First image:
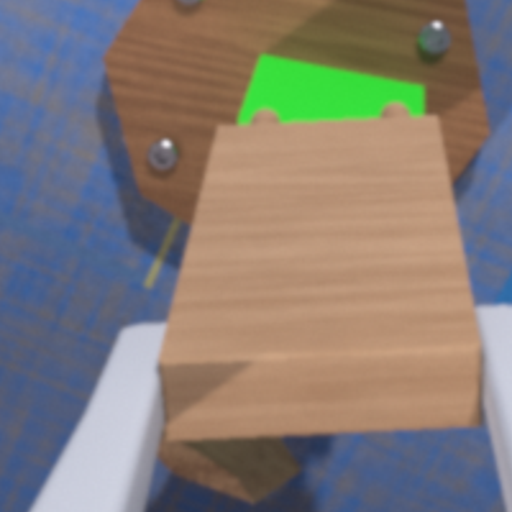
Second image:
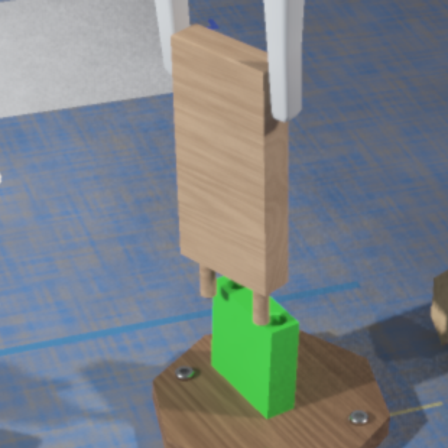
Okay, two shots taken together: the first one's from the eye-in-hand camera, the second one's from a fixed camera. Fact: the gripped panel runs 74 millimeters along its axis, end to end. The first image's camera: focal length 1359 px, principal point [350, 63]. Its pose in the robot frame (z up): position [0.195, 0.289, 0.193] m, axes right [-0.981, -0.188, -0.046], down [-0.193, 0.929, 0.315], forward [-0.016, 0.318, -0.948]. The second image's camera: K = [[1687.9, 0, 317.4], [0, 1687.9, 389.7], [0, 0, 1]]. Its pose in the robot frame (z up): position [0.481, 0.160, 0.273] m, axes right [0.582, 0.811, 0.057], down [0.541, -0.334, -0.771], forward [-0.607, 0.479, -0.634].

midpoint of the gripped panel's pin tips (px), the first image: [330, 118]
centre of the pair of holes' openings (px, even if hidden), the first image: [326, 162]
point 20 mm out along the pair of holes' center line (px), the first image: [316, 220]
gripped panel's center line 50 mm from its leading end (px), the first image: [325, 276]
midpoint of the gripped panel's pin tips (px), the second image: [234, 308]
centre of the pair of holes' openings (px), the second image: [255, 300]
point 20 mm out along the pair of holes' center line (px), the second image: [258, 237]
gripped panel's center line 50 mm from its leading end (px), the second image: [230, 138]
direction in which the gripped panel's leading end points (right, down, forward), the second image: [-0.01, 0.79, 0.62]
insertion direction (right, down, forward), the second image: [-0.06, 0.77, 0.63]
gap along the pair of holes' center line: 1 mm
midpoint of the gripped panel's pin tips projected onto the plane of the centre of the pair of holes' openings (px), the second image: [234, 310]
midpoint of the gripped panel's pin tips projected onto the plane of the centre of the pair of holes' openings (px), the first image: [330, 116]
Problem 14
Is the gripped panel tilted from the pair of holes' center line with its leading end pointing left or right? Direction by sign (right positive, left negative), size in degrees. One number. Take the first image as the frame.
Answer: -3
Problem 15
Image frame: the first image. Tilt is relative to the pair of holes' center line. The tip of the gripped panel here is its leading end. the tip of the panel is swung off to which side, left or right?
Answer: left
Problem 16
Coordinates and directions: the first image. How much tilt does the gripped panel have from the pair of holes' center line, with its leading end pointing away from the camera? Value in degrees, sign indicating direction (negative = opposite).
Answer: 1
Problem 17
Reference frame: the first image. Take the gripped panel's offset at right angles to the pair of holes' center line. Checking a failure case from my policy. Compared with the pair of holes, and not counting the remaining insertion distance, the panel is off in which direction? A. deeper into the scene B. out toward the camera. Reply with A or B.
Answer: B
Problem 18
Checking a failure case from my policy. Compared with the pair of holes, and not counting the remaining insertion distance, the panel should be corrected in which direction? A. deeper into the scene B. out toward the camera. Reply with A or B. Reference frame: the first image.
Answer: A
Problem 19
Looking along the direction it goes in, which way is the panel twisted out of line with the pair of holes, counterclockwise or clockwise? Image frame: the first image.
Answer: It's twisted 14° counterclockwise out of line.
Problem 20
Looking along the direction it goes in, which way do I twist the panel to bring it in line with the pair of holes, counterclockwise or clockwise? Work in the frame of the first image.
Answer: Twist it 14° clockwise.
